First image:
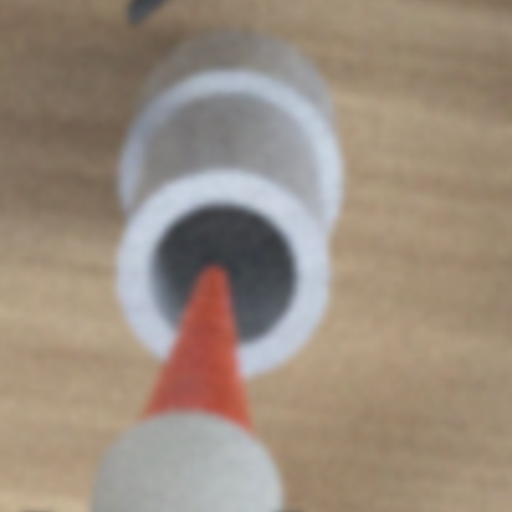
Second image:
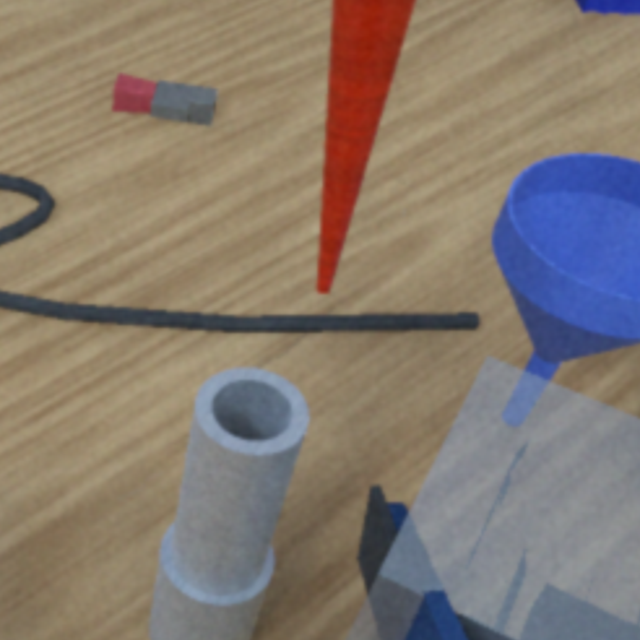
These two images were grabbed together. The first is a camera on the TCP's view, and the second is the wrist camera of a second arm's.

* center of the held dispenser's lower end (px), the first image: (213, 280)
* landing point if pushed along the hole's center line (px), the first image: (220, 205)
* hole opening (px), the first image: (223, 275)
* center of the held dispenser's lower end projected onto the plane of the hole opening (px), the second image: (283, 429)

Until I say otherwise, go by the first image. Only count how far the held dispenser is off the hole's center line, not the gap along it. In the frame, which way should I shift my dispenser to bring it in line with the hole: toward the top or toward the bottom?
bottom

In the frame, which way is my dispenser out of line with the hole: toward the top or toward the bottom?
top
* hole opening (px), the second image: (252, 409)
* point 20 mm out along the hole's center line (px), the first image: (219, 329)
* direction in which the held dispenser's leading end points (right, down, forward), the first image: [0.02, -0.39, 0.92]

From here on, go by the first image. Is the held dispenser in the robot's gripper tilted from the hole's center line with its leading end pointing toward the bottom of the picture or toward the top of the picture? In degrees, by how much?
5.9° up

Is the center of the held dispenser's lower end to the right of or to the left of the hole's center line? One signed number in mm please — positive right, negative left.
-0.2
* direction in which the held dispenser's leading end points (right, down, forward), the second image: [0.01, 0.65, 0.76]
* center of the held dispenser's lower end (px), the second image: (323, 290)
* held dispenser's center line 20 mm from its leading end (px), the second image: (346, 155)
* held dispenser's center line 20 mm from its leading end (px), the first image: (202, 370)
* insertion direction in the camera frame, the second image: [-0.05, 0.59, 0.81]

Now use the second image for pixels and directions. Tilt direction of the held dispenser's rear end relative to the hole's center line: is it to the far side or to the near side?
far side

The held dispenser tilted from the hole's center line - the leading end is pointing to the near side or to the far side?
near side
